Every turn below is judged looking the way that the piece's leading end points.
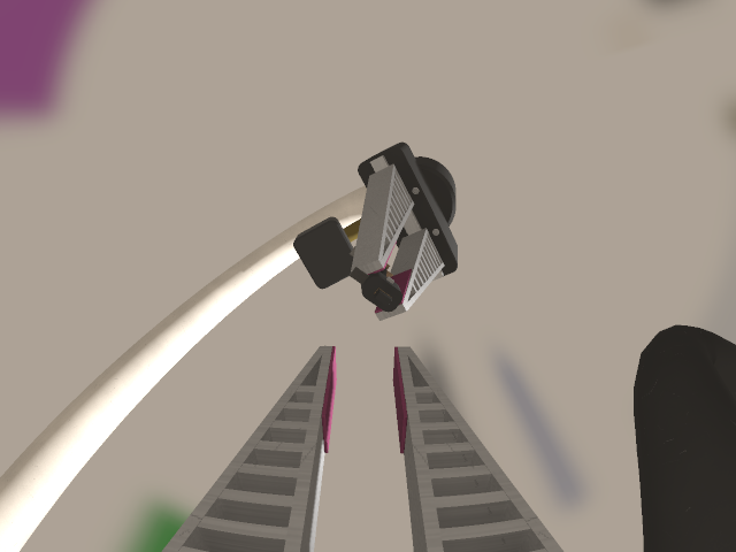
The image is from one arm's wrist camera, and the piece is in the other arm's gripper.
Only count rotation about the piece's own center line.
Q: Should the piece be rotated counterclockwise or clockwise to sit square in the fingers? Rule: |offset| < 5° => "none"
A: counterclockwise

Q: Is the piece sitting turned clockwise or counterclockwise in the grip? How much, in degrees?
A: clockwise, 25°
